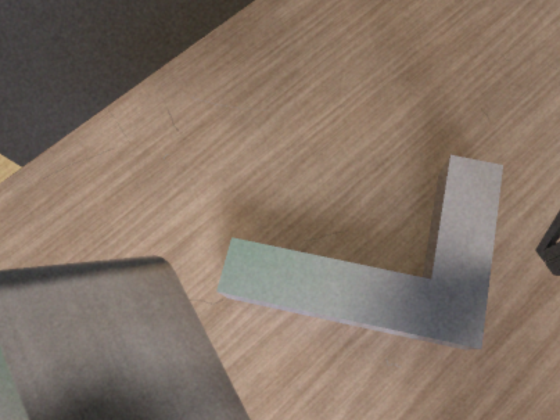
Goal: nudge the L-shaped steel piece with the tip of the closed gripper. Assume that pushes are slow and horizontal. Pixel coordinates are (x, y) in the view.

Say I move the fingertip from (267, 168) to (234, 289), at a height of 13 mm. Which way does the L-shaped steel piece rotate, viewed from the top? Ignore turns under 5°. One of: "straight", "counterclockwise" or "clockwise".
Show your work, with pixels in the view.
In the view, it goes mostly down.
The center of mass is at (390, 270).
The push's line passes left of the center of mass.
Pushing down, left of the center of mass, turns it counterclockwise.
Answer: counterclockwise
